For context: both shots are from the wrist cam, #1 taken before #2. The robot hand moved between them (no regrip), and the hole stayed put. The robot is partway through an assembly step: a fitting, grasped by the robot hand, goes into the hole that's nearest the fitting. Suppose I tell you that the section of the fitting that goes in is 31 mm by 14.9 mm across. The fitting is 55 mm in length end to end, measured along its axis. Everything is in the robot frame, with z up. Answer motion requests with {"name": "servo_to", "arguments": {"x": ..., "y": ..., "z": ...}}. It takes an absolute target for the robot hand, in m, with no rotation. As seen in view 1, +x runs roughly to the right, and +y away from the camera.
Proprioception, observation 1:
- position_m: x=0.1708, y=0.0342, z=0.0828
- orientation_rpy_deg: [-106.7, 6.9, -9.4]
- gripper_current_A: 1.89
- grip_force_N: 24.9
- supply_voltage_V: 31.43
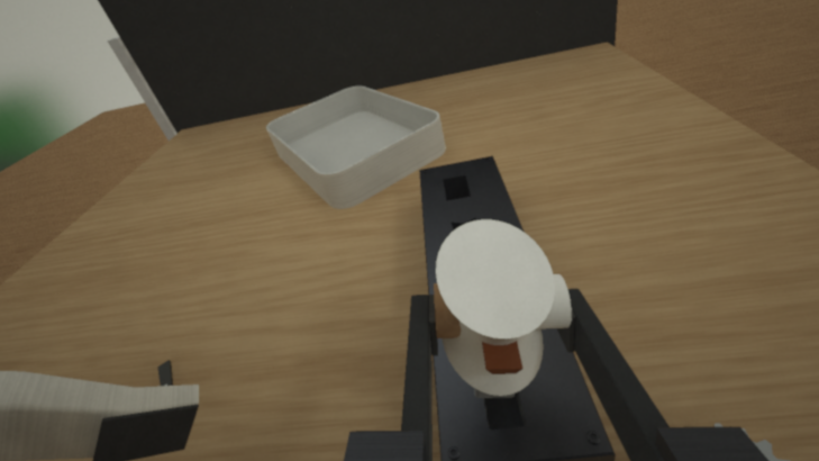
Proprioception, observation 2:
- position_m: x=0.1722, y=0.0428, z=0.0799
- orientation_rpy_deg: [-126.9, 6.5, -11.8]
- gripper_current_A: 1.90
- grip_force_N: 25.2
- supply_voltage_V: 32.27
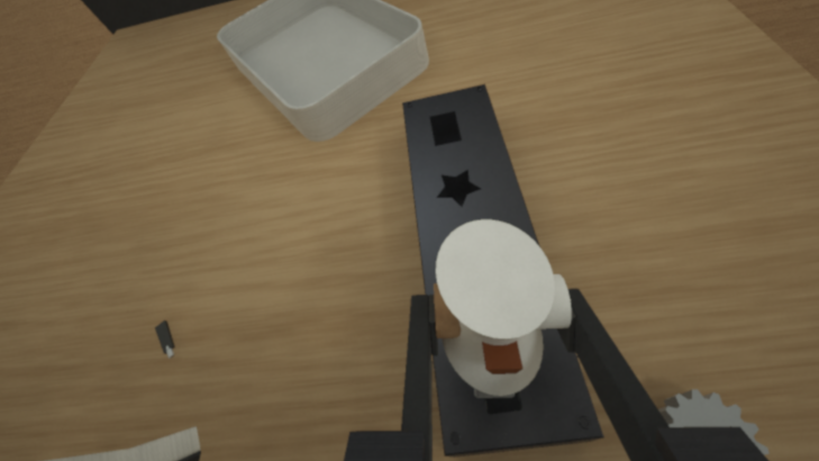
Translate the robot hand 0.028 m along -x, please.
{"name": "servo_to", "arguments": {"x": 0.1442, "y": 0.0428, "z": 0.0799}}
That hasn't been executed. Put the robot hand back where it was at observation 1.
{"name": "servo_to", "arguments": {"x": 0.1708, "y": 0.0342, "z": 0.0828}}
